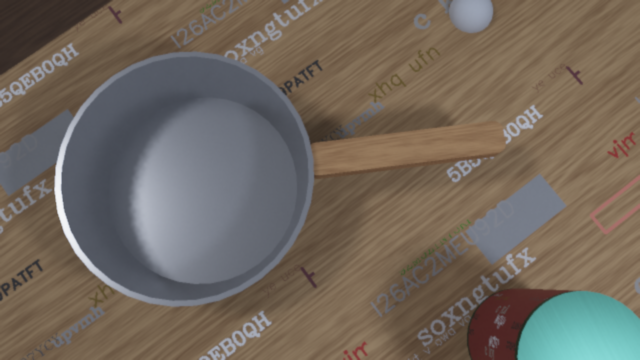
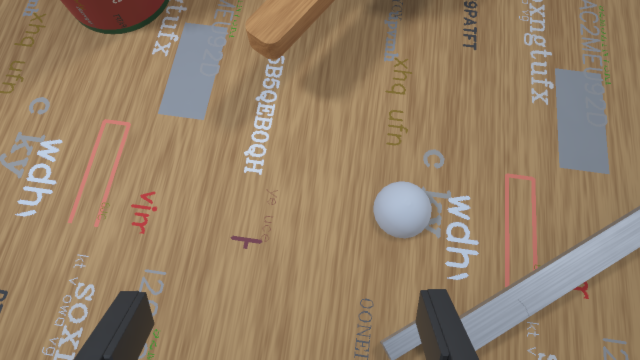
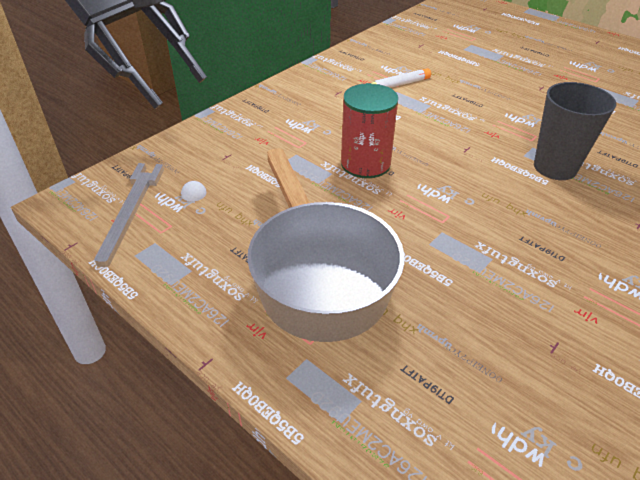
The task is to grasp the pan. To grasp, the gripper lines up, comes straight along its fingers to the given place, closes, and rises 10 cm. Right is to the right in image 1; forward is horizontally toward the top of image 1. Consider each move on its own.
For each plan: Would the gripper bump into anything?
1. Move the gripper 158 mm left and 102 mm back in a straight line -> No.
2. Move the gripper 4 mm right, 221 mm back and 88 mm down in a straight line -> No.
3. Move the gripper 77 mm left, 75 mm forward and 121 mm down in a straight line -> Yes.
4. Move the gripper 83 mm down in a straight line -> No.
